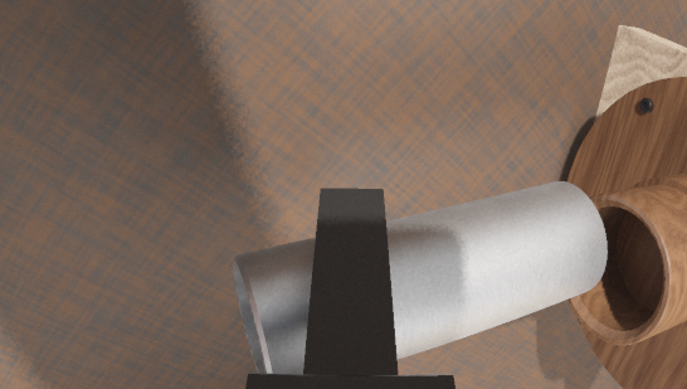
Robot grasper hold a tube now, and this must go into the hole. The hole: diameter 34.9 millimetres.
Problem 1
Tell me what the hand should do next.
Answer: Swing the tube's tail end 4.0° toward the top of the picture and 3.6° toward the viewer, pivoting on its tip. Shift the tube 12 mm toward the bottom of the picture and 12 mm toward the viewer. Then guide it straight in.
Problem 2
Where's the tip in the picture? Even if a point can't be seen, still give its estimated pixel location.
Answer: (567, 237)
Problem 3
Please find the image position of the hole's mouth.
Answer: (609, 270)
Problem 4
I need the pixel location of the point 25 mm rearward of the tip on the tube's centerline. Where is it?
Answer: (497, 259)
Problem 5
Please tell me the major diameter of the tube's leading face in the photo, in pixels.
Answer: 114 px
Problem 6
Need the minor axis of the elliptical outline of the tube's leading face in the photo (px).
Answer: 71 px
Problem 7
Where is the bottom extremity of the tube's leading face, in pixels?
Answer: (582, 292)
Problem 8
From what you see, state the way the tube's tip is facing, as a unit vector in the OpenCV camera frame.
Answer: [0.93, -0.19, 0.32]
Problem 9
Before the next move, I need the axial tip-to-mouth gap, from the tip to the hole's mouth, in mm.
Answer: 2 mm
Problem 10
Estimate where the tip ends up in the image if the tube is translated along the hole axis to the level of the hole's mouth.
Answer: (571, 236)
